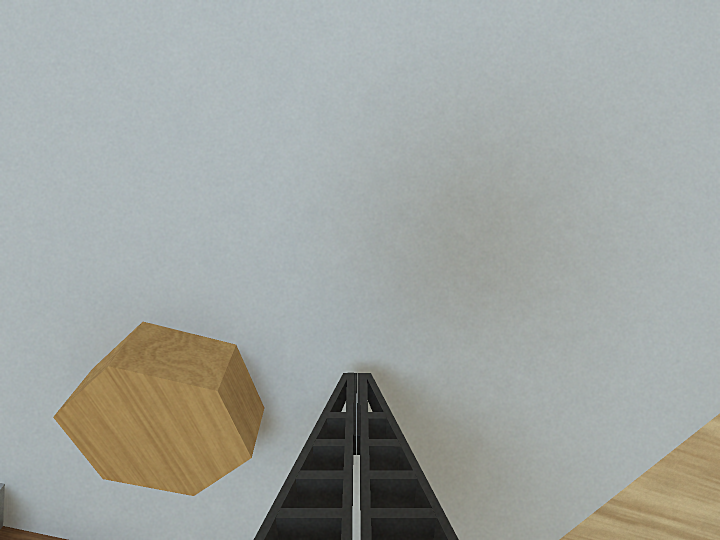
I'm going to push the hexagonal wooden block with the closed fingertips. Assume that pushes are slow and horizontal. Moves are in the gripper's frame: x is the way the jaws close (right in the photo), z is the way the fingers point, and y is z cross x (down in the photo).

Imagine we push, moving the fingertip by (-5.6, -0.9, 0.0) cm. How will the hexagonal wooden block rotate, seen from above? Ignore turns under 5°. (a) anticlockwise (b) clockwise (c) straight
a
